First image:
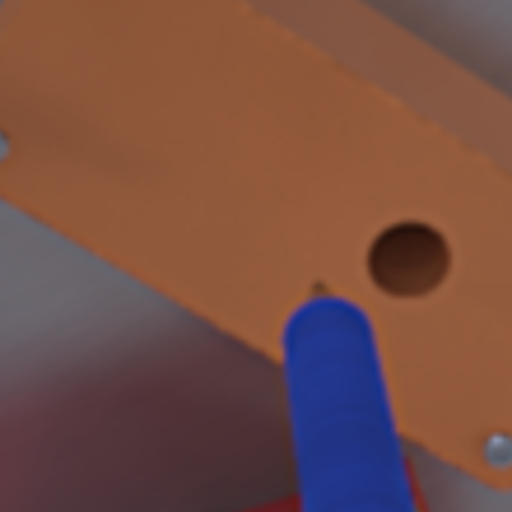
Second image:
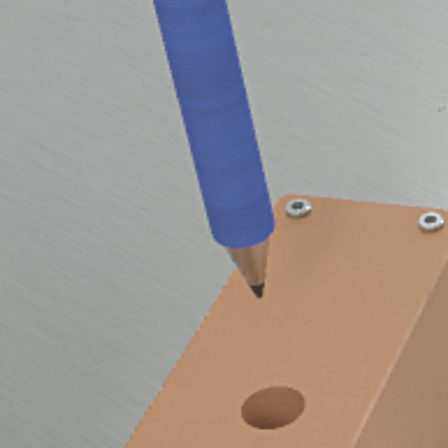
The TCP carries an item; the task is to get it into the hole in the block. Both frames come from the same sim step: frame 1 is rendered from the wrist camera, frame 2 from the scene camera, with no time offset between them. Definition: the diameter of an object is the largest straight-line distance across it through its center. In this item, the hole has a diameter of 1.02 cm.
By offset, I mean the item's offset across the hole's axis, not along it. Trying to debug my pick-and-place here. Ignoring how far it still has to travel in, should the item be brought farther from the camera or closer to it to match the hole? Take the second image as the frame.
Closer

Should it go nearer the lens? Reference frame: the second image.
Yes

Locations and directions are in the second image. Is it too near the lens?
No

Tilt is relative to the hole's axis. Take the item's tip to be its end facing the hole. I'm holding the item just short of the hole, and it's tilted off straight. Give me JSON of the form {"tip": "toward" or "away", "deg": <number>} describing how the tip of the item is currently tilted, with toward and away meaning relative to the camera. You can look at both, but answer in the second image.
{"tip": "away", "deg": 1.8}

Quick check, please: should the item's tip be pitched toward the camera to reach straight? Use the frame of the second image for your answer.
Yes

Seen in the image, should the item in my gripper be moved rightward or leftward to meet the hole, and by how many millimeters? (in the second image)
Leftward, 2 mm

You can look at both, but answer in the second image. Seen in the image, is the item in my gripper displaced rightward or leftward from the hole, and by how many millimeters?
Rightward, 2 mm

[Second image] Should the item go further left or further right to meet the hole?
left
